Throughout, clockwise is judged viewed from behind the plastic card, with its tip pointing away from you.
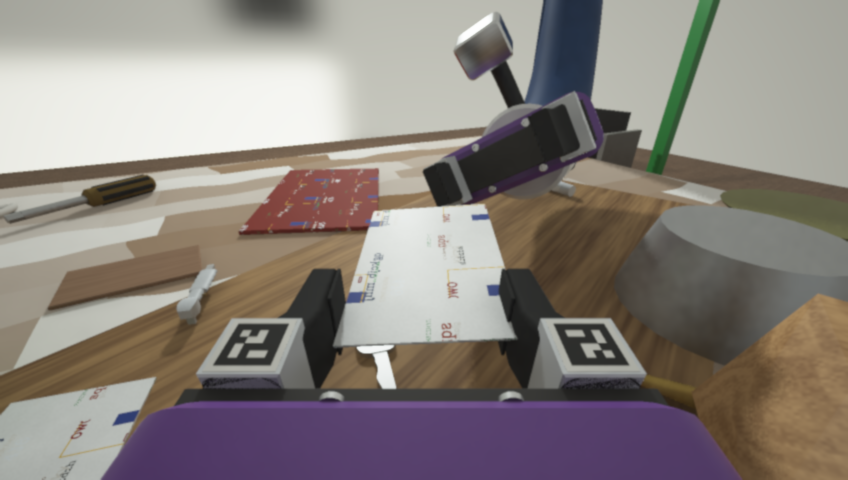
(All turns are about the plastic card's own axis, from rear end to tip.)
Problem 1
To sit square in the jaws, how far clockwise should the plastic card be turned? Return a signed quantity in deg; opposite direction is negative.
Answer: 5
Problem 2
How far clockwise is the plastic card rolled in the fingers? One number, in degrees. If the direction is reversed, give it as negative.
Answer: -5
